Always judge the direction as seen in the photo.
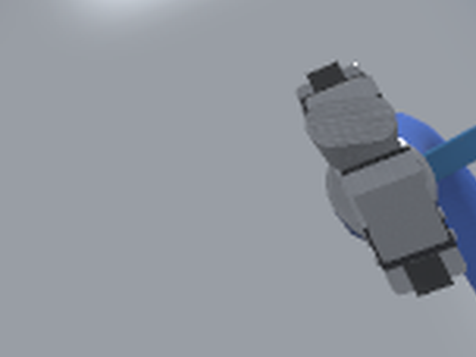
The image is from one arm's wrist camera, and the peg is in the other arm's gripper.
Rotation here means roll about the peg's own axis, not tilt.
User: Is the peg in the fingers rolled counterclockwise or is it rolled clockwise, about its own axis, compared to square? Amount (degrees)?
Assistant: 15° clockwise

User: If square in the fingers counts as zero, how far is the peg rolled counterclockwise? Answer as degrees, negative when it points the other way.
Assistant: -15
